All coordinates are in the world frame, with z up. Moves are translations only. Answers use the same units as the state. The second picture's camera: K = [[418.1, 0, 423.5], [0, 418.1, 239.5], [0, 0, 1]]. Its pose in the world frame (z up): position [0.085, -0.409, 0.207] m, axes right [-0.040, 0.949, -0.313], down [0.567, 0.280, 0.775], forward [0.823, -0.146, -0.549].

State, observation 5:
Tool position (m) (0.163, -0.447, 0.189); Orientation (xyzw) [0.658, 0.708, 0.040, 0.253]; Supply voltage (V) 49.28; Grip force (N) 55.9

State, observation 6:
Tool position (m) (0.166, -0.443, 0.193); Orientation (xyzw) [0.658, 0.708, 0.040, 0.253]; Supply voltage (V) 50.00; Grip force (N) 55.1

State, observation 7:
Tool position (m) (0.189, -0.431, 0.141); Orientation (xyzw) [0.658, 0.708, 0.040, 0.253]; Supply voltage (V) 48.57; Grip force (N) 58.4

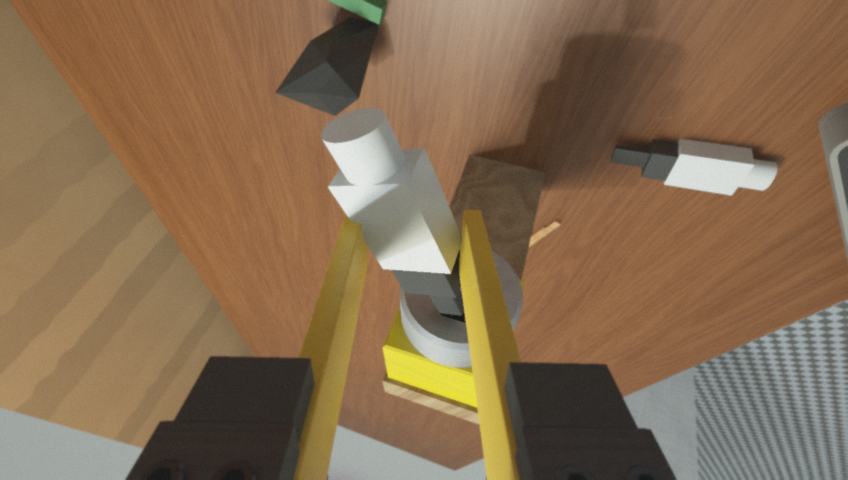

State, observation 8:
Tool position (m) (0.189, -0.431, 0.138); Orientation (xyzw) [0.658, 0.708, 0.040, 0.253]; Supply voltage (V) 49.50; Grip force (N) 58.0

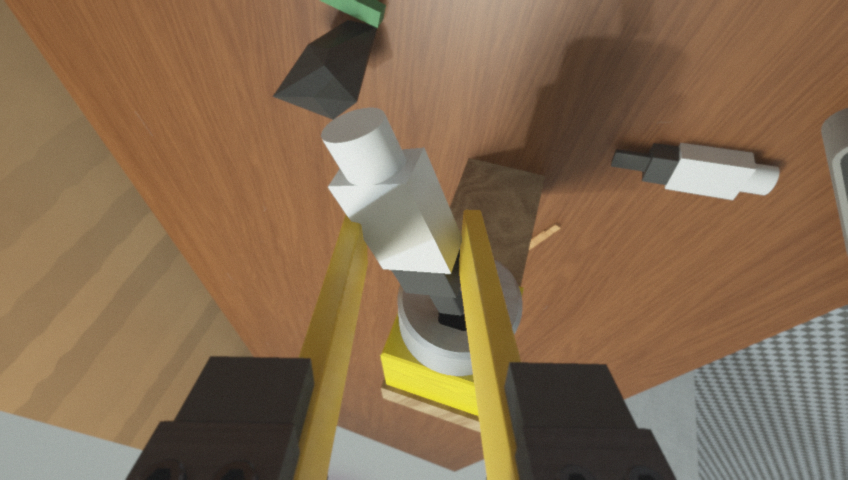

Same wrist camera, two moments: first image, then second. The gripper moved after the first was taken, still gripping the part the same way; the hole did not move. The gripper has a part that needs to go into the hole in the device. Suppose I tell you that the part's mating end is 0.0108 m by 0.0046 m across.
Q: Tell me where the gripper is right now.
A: (0.189, -0.431, 0.138)

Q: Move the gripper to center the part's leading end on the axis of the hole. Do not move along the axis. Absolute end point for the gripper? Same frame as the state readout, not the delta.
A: (0.189, -0.429, 0.140)

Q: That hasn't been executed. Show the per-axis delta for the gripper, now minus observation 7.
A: (0.000, 0.000, -0.003)

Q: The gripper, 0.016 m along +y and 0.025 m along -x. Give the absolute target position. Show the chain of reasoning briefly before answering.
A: Now at (0.189, -0.431, 0.138)
Move by (-0.025, 0.016, 0.000)
x: 0.189 - 0.025 = 0.164
y: -0.431 + 0.016 = -0.415
z: 0.138 + 0.000 = 0.138
So: (0.164, -0.415, 0.138)
